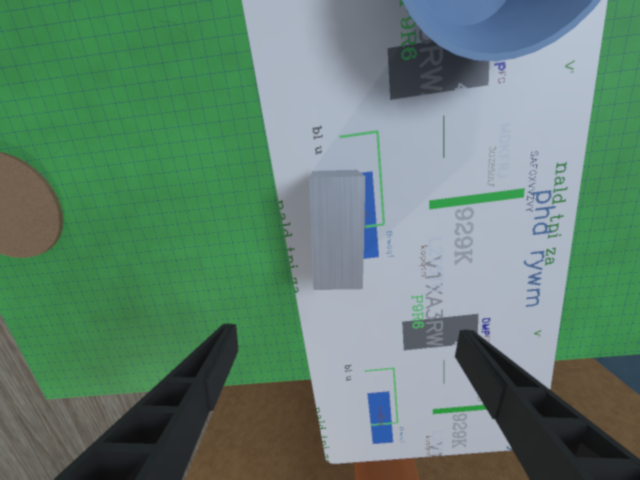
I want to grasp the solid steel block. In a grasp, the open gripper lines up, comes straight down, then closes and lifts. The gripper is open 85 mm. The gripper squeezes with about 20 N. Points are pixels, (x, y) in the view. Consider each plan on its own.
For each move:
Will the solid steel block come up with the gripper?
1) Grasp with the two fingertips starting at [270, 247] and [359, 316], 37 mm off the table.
No.
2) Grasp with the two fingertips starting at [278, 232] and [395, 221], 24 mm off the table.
Yes.
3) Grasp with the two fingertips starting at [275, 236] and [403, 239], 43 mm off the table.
Yes.
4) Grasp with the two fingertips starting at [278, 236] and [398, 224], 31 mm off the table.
Yes.
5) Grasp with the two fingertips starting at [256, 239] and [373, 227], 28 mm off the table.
Yes.
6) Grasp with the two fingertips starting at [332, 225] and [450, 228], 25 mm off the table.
No.
